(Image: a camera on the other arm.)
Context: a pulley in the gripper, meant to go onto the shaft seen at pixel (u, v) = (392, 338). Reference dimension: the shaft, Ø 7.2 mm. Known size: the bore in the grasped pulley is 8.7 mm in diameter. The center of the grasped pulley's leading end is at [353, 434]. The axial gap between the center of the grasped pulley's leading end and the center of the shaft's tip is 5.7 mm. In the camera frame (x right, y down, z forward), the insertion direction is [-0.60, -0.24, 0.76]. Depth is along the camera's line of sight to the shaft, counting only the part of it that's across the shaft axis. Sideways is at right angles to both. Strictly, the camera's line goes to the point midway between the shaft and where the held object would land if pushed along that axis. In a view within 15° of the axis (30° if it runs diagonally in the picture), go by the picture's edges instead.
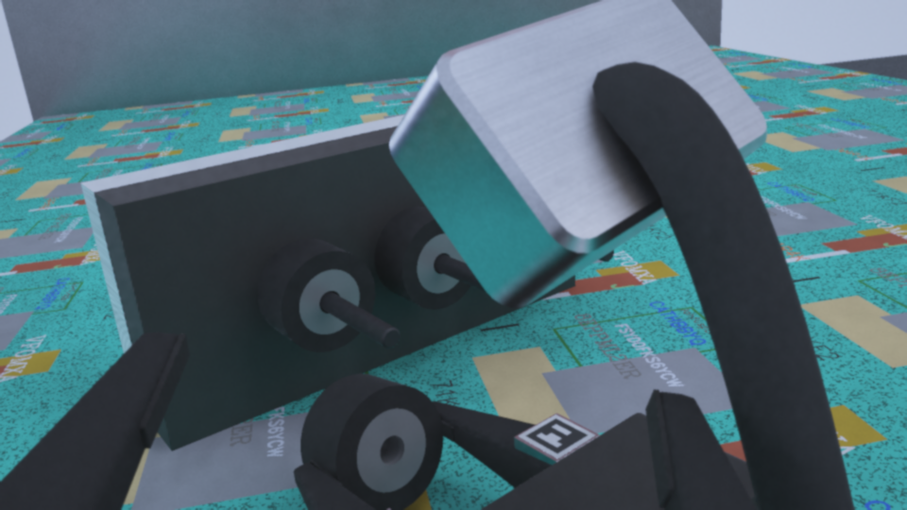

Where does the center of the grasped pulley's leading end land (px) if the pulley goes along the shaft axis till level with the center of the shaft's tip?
[344, 426]
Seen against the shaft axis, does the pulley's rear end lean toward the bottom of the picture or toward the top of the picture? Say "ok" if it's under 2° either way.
Up
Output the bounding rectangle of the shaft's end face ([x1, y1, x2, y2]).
[384, 330, 399, 347]
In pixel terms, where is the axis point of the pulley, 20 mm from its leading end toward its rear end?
[390, 449]
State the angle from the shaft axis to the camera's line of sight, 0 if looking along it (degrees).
39°
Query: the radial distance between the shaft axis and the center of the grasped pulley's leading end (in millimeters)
32 mm
